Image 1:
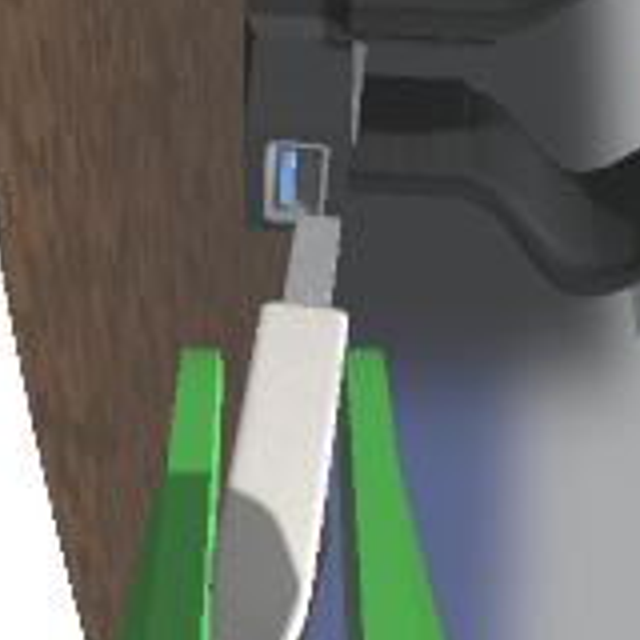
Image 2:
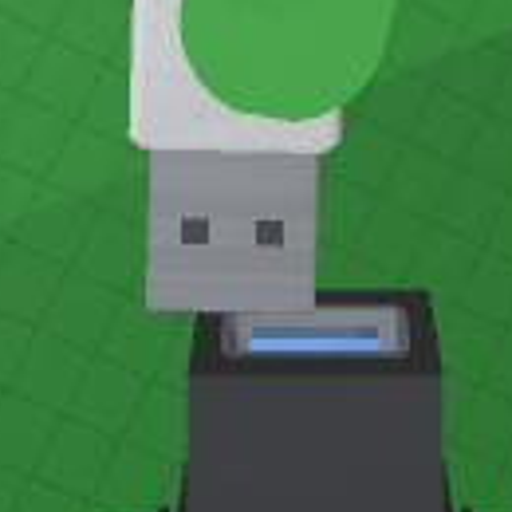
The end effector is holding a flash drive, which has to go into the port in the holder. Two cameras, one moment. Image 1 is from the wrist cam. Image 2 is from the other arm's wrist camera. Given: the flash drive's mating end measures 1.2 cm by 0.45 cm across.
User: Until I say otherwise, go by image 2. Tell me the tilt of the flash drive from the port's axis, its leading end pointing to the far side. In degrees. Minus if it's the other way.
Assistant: -4
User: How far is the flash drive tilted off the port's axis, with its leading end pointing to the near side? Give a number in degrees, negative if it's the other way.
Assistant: +4
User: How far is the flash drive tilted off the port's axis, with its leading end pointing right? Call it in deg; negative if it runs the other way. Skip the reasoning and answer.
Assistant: -2
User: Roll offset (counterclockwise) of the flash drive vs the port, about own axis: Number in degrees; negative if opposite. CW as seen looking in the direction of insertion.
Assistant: 0
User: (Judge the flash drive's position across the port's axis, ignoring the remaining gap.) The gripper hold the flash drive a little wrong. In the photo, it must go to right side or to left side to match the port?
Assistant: Right side
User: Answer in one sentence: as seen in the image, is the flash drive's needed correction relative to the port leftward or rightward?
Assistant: Its needed correction is rightward.
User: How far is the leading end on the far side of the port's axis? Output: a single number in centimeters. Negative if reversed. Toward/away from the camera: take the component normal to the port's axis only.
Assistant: -0.25
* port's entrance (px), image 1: [295, 184]
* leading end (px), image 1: [316, 247]
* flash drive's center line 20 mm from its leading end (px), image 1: [291, 409]
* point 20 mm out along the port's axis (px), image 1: [282, 348]
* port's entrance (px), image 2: [315, 329]
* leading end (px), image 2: [231, 298]
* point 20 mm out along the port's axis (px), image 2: [315, 65]
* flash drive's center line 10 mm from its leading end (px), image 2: [235, 158]
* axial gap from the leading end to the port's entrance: 0.39 cm
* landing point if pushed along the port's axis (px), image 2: [231, 352]
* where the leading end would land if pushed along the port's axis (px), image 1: [318, 218]
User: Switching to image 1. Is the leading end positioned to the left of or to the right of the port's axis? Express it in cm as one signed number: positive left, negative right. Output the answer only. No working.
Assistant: -0.26
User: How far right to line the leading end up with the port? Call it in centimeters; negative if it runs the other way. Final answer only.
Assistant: -0.26
